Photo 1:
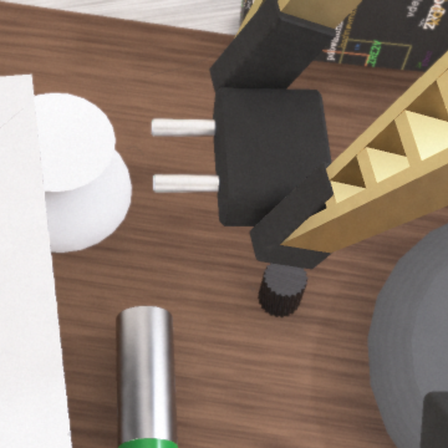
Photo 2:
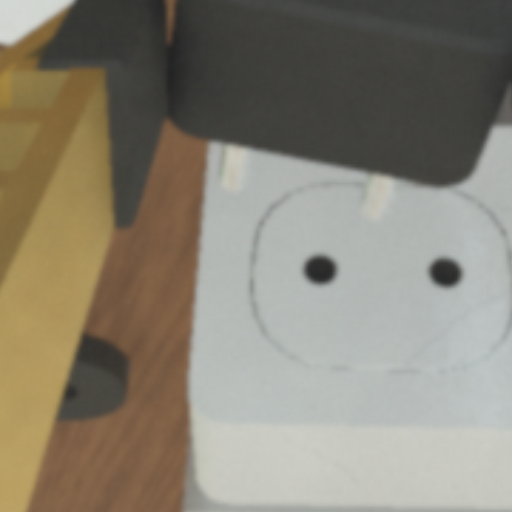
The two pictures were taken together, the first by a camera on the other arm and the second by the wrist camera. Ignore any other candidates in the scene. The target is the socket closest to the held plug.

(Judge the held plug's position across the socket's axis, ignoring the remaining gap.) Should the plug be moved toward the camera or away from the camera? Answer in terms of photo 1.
toward the camera
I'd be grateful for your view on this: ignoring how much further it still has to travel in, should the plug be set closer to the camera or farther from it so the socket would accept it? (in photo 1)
closer
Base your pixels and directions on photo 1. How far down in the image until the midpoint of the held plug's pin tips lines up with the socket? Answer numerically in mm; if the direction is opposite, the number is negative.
13
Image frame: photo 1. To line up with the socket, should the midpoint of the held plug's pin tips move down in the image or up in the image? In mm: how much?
down, 13 mm
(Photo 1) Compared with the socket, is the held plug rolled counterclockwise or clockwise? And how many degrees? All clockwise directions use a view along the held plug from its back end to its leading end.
clockwise, 7°
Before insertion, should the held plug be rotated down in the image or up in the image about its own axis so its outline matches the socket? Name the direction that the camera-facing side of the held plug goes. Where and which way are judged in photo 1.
down
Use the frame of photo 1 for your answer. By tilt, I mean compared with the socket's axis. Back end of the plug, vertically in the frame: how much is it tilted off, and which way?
6°, down
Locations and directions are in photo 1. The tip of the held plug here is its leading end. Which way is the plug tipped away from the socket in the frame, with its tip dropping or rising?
rising
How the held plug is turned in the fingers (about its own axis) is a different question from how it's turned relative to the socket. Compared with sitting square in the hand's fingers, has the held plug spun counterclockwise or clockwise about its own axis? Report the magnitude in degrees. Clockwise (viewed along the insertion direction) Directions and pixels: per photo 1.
clockwise, 7°
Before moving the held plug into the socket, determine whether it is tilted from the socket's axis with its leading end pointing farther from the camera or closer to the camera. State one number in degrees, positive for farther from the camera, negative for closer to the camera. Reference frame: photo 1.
4
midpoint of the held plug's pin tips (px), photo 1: [152, 154]
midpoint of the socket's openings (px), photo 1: [47, 217]
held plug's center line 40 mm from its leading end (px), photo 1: [308, 156]
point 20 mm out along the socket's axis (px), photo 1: [126, 210]
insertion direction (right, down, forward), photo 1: [-0.99, 0.11, -0.10]
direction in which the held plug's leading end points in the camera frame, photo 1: [-1.00, 0.00, -0.06]
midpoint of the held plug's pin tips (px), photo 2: [304, 194]
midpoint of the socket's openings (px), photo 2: [383, 271]
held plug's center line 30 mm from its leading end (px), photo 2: [340, 50]
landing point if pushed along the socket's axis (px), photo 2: [300, 300]
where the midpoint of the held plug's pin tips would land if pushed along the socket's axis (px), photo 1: [41, 164]
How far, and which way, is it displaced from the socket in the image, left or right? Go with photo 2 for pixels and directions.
12 mm left
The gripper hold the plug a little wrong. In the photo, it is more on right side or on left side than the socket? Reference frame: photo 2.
Left side
